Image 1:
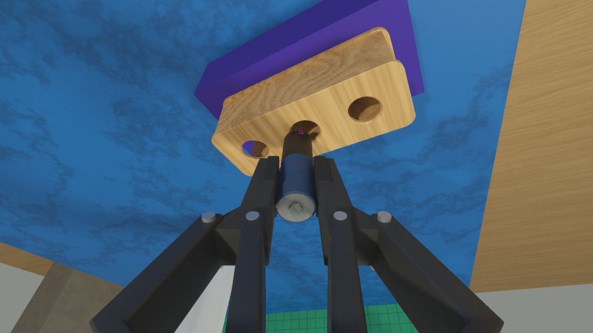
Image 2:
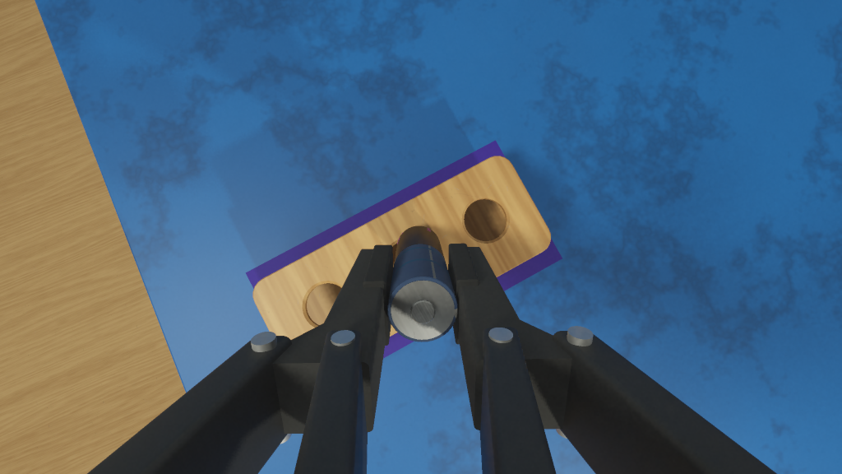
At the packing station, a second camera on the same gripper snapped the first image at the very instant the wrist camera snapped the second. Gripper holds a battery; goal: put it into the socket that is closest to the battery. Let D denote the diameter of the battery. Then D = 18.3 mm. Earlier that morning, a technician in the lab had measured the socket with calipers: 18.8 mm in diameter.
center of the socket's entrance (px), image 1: [305, 132]
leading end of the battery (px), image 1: [297, 142]
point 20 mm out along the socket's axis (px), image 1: [305, 155]
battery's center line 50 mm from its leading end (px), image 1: [296, 188]
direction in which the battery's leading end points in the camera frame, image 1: [0.02, -0.52, 0.85]
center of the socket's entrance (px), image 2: [407, 261]
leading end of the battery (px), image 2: [418, 246]
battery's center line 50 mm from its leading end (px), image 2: [421, 289]
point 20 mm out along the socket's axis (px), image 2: [406, 261]
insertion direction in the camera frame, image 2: [-0.02, 0.08, 1.00]
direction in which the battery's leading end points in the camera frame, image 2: [-0.02, -0.23, 0.97]
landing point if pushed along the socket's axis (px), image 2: [418, 247]
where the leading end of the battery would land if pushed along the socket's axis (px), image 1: [297, 139]
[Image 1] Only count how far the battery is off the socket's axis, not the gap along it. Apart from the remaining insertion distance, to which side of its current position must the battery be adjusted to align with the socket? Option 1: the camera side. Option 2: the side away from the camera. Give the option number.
1
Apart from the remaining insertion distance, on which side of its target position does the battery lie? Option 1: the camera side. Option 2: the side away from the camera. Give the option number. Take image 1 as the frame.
2
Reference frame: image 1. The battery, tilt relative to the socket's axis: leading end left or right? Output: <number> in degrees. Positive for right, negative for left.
0
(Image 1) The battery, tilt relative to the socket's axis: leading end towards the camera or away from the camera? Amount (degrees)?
away, 18°
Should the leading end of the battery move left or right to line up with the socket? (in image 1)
right
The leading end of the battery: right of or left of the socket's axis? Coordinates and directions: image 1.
left
